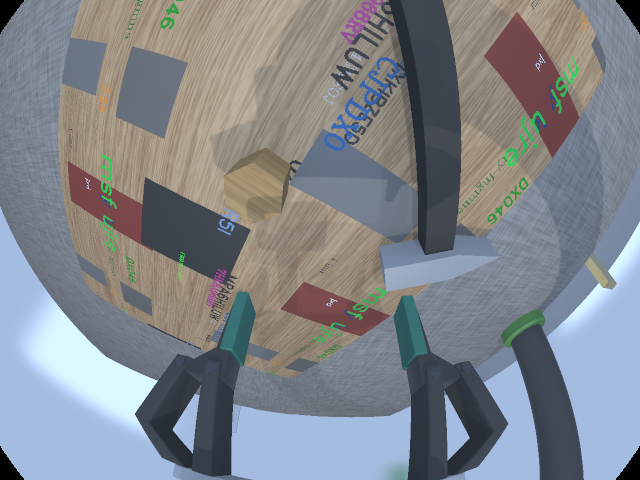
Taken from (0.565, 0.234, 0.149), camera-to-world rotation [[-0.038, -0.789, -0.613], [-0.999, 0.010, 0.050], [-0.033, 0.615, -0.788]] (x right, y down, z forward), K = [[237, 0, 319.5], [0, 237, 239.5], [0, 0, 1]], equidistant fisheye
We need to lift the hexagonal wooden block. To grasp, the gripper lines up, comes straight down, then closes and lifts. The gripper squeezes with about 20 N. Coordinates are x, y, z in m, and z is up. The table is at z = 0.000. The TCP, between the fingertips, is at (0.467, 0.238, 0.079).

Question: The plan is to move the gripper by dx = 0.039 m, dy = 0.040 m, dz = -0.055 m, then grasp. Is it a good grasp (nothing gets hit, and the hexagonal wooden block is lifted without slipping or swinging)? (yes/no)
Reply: yes
